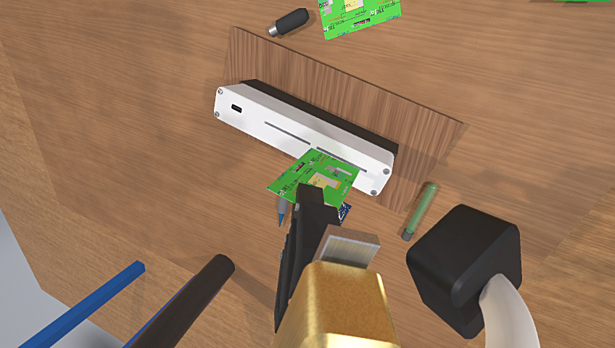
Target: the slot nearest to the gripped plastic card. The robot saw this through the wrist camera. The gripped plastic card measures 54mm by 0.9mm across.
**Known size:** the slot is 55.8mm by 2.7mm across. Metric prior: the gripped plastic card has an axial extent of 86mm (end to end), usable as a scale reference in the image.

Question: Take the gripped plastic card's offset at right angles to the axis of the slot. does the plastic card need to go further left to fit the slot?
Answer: no
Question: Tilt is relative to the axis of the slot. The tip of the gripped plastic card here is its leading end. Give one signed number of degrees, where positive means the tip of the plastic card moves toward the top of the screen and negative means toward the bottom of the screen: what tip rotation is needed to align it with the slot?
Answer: -3
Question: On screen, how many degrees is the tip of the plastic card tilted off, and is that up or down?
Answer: 3°, up
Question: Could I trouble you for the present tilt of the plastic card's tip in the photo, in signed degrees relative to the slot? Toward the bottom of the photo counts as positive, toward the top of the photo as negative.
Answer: -3°
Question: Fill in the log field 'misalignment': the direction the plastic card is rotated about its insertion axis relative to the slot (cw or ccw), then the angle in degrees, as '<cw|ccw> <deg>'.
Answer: ccw 3
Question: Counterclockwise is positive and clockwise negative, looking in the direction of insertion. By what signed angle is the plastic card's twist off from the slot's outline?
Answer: +3°
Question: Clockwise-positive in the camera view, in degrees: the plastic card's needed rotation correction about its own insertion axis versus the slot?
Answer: 3°
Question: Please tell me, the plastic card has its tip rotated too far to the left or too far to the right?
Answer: Too far to the right.
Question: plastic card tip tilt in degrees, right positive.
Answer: 3
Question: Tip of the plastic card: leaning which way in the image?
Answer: Right
